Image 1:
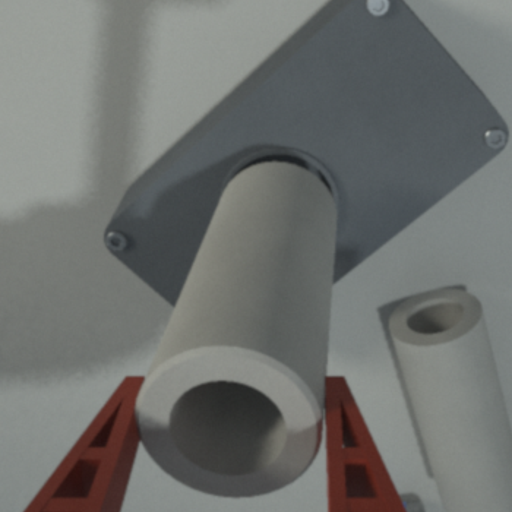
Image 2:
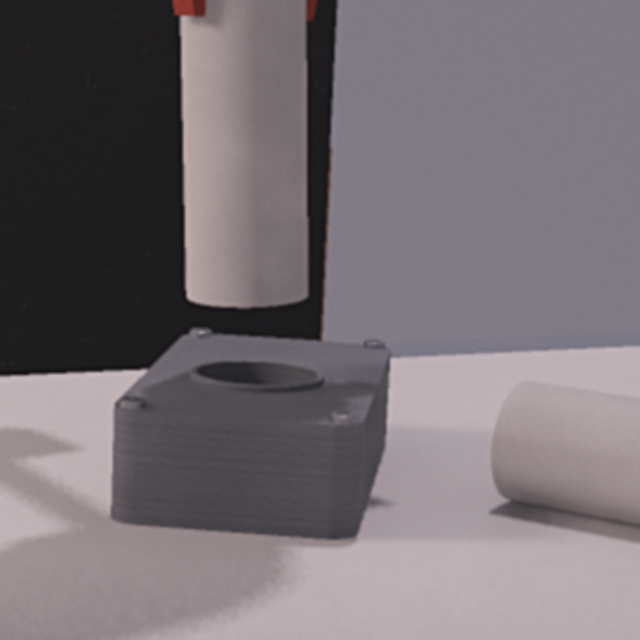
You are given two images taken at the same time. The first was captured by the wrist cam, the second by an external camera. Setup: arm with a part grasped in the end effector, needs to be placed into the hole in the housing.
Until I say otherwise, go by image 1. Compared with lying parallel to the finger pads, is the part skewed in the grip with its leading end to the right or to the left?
Right
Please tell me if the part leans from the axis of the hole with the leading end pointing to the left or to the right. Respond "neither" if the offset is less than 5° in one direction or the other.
neither
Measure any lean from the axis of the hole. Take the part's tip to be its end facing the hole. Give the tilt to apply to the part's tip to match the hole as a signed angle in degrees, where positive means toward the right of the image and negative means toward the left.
-4°
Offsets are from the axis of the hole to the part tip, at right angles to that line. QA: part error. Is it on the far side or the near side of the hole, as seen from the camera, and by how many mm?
Near side, 6.0 mm
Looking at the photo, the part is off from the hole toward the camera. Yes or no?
Yes
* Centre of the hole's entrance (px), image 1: (279, 205)
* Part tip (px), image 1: (277, 217)
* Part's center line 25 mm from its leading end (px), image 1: (267, 259)
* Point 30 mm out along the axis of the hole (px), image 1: (276, 250)
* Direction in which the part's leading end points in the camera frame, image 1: [0.06, -0.38, 0.92]
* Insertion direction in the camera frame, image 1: [0.00, -0.39, 0.92]
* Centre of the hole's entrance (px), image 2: (257, 372)
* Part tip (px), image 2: (247, 295)
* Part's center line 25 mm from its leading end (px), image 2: (246, 207)
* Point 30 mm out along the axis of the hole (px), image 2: (261, 267)
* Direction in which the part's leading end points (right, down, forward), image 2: [0.01, 0.97, 0.25]
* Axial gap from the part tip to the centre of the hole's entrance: 21.3 mm
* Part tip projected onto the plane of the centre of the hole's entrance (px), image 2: (244, 369)
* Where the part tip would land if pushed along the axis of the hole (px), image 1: (280, 187)
